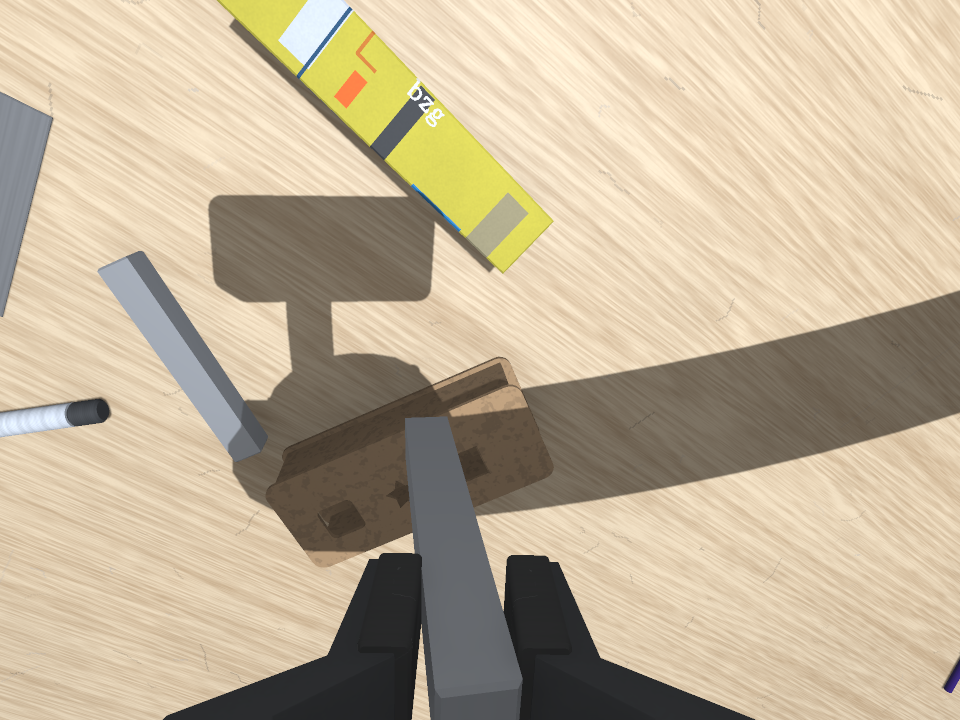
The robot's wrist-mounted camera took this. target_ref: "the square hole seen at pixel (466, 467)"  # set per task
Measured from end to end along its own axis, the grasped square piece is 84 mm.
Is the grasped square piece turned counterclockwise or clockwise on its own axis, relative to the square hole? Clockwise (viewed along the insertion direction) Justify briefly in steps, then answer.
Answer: Across its tip, its midline runs from (407, 435) to (443, 434)
Matched to the square hole, that would run from (409, 442) to (442, 427)
So it's rolled about 26° clockwise
=> clockwise
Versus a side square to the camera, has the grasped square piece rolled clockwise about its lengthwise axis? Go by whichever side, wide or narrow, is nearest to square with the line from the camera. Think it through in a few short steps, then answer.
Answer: Across its tip, its midline runs from (407, 435) to (443, 434)
Square to the camera, that would run from (408, 438) to (443, 431)
So it's rolled about 10° clockwise
=> yes
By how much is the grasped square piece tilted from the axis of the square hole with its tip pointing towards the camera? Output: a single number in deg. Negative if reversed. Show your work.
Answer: If it were straight, the grasped square piece would be seen about 30° from end-on
It's seen about 27° from end-on
Its rear end leans 30 - 27 = 3° towards the camera, so its tip points away from the camera
=> -3
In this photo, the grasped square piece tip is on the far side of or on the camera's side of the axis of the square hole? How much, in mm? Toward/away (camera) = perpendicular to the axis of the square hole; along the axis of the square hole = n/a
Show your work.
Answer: Tip at (425, 435), square hole at (466, 467)
Gap along the axis ≈ 41.4 mm
Pushed straight in, it lands at (424, 373)
Its miss has a component of 97.2 px towards the camera
Scale that way ≈ 2.43 px/mm
Offset = 97.2 / 2.43 = 40.0 mm
=> 40.0 mm to the camera's side
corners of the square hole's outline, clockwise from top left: (444, 460), (475, 447), (488, 473), (458, 486)
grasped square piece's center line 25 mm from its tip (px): (434, 483)
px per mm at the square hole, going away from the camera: 2.2
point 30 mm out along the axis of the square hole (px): (474, 519)
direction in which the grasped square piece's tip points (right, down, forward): [-0.17, -0.32, 0.93]
